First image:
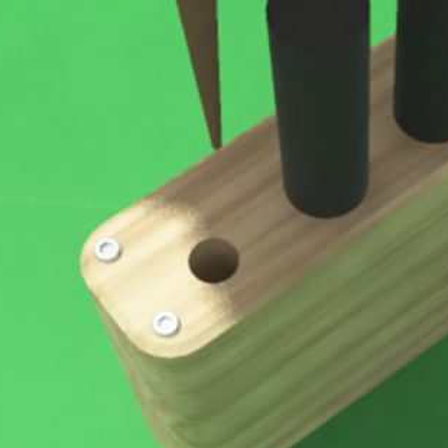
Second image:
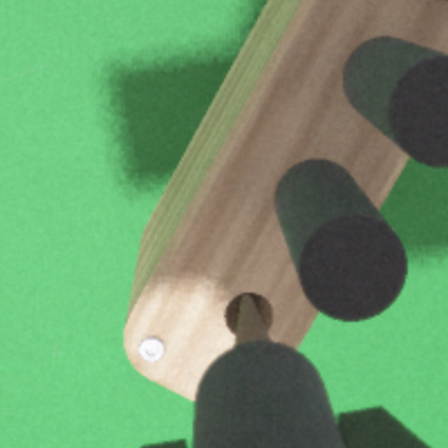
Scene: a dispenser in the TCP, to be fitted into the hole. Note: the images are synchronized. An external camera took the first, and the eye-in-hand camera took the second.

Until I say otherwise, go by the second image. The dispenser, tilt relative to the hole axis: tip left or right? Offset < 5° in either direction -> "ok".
ok

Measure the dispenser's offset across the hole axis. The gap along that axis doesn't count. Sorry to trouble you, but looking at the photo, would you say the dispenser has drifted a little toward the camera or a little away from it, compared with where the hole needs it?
toward

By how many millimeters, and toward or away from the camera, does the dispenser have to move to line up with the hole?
8.5 mm away from the camera.

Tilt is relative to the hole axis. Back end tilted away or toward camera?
toward

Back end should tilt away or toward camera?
away
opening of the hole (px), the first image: (213, 260)
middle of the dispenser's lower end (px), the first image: (217, 145)
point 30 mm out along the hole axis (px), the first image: (190, 154)
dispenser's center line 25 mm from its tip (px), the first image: (199, 22)
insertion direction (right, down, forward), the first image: [0.04, 0.35, 0.94]
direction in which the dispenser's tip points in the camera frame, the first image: [0.03, 0.42, 0.91]
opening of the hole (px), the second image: (249, 316)
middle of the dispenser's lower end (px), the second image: (246, 300)
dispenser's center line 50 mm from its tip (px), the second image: (261, 407)
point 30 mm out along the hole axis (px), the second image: (260, 382)
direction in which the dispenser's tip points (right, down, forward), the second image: [0.00, -0.22, 0.97]
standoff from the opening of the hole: 19.2 mm
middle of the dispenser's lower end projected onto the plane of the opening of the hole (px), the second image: (241, 265)
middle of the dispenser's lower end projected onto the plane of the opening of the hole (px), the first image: (229, 213)

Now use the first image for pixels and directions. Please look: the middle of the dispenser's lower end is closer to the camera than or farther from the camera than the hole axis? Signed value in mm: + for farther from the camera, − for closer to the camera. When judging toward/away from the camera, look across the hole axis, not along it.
7.6

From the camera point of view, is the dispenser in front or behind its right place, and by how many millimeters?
Behind, 7.6 mm
